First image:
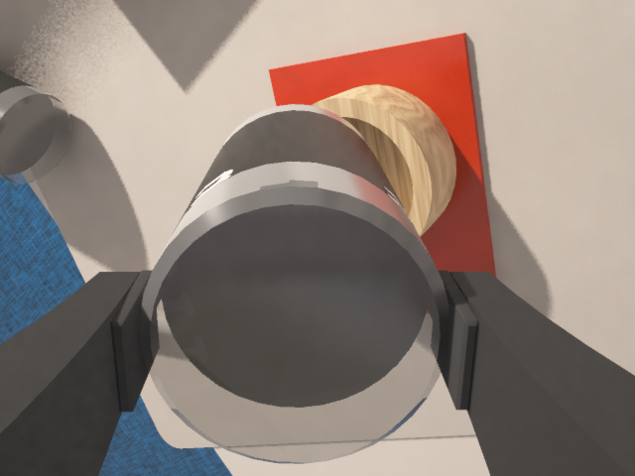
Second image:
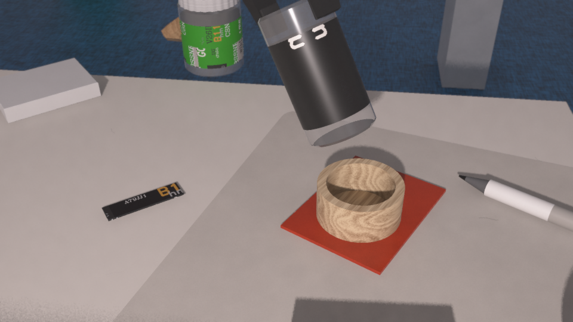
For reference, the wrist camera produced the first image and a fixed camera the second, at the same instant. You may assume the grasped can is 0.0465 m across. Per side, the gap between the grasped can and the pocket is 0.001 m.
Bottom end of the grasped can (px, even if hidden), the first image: (296, 187)
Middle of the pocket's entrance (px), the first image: (347, 185)
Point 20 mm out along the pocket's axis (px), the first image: (320, 203)
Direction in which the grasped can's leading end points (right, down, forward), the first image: [-0.02, -0.32, 0.95]
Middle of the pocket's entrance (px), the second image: (360, 183)
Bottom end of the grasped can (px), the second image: (343, 132)
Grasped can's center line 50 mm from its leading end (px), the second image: (314, 61)
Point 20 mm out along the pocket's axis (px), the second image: (362, 160)
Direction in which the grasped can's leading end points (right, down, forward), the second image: [0.39, 0.89, 0.23]
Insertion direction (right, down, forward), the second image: [0.01, 0.81, 0.58]
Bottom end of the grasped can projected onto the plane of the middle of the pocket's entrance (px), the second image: (340, 188)
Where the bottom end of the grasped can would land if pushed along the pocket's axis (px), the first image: (363, 148)

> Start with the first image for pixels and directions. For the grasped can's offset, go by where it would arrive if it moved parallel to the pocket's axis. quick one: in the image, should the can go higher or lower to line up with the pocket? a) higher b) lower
b

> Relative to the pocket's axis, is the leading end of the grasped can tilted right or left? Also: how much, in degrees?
Left, 30°

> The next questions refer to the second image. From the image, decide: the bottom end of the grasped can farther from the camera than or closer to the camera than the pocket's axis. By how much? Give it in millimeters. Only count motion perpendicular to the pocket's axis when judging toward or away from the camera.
Closer, 7.0 mm

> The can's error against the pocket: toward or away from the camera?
Toward
